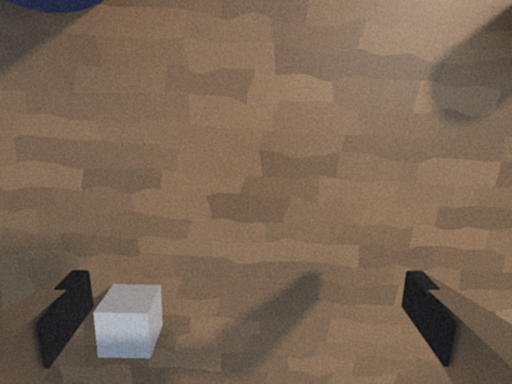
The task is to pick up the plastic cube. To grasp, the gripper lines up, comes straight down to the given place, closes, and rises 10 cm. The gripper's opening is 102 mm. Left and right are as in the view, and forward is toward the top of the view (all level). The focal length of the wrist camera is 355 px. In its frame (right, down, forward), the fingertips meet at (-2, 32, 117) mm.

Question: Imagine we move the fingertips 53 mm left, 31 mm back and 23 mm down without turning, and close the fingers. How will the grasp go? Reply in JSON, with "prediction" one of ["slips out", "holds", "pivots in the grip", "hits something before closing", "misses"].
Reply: {"prediction": "holds"}

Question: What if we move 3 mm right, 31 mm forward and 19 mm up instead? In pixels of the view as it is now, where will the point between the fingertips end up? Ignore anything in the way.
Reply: (258, 219)

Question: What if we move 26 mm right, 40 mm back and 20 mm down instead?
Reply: (311, 348)

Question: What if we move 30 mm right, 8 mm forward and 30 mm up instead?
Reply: (370, 324)

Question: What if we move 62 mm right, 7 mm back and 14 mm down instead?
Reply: (414, 282)

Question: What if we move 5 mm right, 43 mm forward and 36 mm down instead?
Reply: (261, 141)
